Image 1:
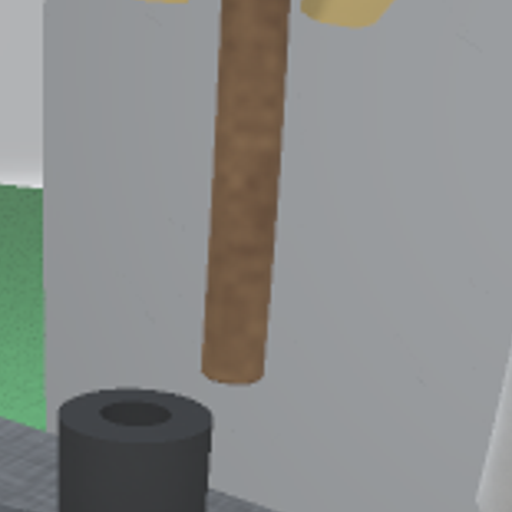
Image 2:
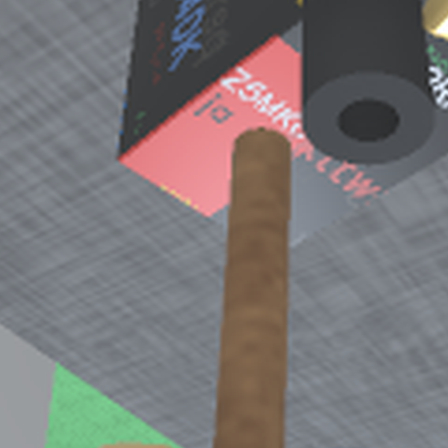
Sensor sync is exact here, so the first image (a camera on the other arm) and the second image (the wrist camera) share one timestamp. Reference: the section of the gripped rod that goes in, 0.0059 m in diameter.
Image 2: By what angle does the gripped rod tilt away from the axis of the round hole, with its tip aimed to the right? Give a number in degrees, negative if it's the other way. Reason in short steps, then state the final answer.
Tip at (262, 145)
30 mm back along its center line: (250, 411)
If it were straight, that would be at (250, 411)
The difference has a component of 0.0 px to the right
At about 11.82 px/mm, that's 0.0 / 11.82 = 0.0 mm
Its rear end leans asin(0.0 / 30) = 0° that way
=> 0
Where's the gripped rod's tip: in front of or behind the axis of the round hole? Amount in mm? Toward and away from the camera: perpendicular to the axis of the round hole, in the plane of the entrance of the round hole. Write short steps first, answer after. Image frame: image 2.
Image 2: tip at (262, 145), round hole at (368, 121)
Image 1: tip at (231, 376), round hole at (135, 413)
Let g be the gap along the axis, d the offset away from image 2's camera, and s the offset to the right in image 2
s ≈ -10.8 mm
In image 2 it looks 1.9 mm out along the axis: 0.72 g + 0.69 d + 0.05 s = 1.9
In image 1 it looks 3.9 mm out along the axis: 0.94 g + 0.31 d - 0.16 s = 3.9
Solving: g = 1.7 mm, d = 1.7 mm
=> 1.7 mm behind
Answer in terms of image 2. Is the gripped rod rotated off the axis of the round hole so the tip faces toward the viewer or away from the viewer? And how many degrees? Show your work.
If it were straight, the gripped rod would be seen about 48° from end-on
It's seen about 48° from end-on
Its rear end leans 48 - 48 = 0°
=> 0°
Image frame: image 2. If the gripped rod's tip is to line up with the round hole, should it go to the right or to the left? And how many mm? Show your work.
Tip at (262, 145), round hole at (368, 121)
Gap along the axis ≈ 1.9 mm
Pushed straight in, it lands at (262, 132)
Its miss has a component of 106.0 px to the left
Scale that way ≈ 9.85 px/mm
Offset = 106.0 / 9.85 = 10.8 mm
=> 10.8 mm right
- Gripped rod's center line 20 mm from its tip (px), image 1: (246, 162)
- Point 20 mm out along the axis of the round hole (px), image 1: (144, 183)
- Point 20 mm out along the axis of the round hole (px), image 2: (376, 284)
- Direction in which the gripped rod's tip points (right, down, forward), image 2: [0.05, -0.88, 0.48]
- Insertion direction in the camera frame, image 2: [0.05, -0.88, 0.48]
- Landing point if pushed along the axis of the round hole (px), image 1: (230, 394)
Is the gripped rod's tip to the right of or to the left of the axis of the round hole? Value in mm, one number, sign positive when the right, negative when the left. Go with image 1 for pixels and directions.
8.5
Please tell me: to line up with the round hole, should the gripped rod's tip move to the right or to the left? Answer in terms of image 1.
Left
